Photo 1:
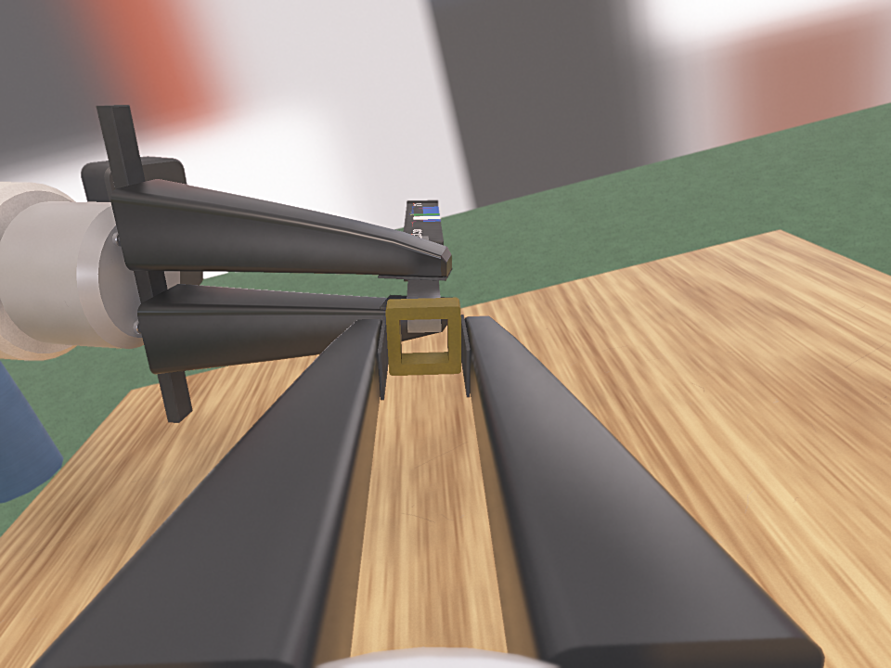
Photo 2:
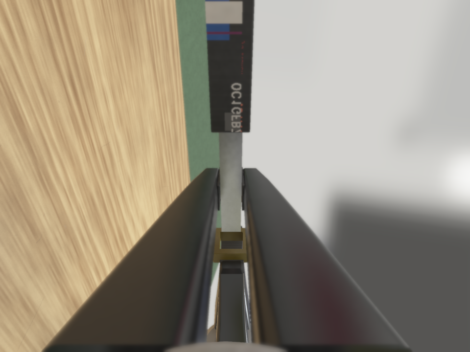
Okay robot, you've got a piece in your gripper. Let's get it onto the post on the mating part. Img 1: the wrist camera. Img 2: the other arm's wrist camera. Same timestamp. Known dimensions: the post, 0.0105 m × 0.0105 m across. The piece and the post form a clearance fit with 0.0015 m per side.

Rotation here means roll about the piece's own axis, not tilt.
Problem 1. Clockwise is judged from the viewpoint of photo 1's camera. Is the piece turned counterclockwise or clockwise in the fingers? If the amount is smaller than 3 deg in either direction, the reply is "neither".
neither
